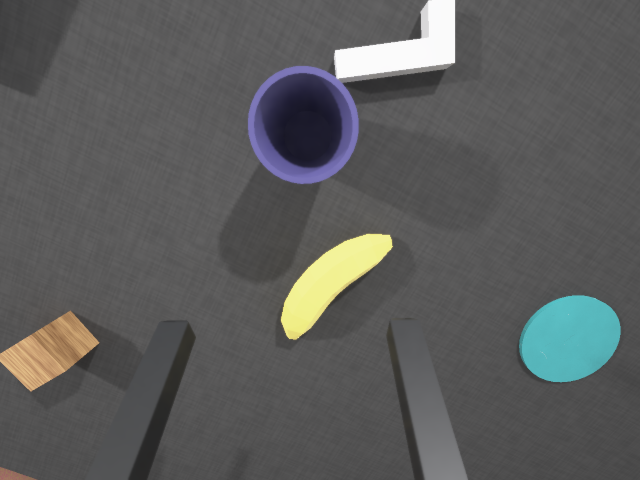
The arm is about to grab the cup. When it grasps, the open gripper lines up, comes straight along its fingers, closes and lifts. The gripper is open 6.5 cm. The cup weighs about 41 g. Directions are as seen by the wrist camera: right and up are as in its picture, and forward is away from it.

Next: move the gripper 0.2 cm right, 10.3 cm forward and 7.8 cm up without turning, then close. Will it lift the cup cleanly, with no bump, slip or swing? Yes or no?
No

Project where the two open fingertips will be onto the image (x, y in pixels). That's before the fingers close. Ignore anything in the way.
(261, 167) and (356, 166)

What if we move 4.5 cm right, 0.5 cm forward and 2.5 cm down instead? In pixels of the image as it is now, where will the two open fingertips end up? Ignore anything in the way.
(328, 391) and (511, 389)

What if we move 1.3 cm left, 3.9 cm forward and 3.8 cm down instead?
(200, 383) and (340, 382)
